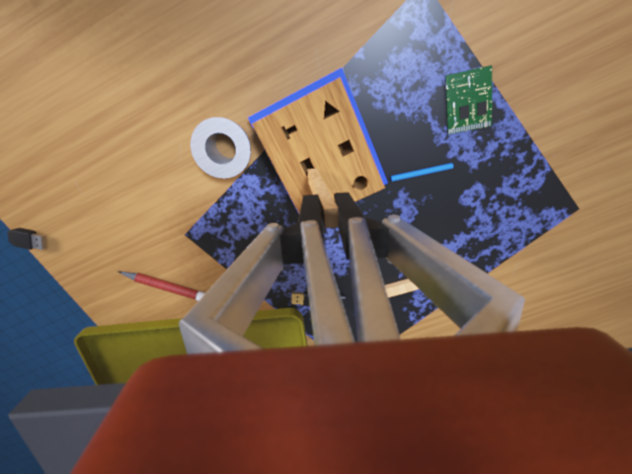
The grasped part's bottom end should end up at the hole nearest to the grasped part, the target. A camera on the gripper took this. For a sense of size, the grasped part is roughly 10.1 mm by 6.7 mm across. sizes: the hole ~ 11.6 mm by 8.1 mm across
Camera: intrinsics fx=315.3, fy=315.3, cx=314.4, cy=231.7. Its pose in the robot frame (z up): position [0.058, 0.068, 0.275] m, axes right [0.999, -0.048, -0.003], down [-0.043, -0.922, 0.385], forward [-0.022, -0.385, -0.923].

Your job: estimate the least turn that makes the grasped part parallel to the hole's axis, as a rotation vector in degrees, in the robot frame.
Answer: [-2, -7, 0]

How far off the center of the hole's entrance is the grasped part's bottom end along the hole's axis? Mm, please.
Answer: Unclear when looking along the axis: roughly 0 to 14 mm. A side view would settle it.

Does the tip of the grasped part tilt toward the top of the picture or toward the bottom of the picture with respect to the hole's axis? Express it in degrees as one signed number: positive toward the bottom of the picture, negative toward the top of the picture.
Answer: -1

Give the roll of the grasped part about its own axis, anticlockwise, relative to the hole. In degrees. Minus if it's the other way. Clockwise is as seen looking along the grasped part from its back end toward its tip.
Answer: -22

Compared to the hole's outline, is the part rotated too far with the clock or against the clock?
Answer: with

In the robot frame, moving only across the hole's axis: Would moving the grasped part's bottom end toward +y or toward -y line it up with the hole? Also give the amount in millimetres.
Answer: +y, 6.6 mm

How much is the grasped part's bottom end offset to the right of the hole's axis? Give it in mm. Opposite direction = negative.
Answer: 3.6

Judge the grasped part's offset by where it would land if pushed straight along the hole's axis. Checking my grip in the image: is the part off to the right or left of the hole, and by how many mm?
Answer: Right, 3.6 mm

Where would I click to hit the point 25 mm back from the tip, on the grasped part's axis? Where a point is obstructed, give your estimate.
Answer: (316,184)

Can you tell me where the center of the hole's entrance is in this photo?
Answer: (307,166)

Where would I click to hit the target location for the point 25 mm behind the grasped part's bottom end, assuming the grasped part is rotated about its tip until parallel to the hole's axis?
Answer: (312,184)

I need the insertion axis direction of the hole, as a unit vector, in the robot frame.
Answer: [0.00, 0.00, -1.00]

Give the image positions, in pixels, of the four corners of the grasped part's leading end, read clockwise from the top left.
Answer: (307,169), (316,168), (317,182), (308,182)

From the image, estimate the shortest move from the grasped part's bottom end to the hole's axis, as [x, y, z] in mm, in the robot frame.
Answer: [-3.3, 6.6, 0.0]

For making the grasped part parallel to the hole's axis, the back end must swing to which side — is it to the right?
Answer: no

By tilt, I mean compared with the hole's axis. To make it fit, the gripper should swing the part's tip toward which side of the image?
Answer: Right

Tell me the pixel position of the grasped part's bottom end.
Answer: (312,175)

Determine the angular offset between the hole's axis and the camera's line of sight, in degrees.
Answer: 11 degrees

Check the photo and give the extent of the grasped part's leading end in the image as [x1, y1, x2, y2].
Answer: [307, 168, 317, 182]

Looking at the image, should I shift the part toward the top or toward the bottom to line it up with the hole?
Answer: Shift it toward the top of the image.

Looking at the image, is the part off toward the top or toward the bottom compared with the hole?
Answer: It's off toward the bottom of the image.
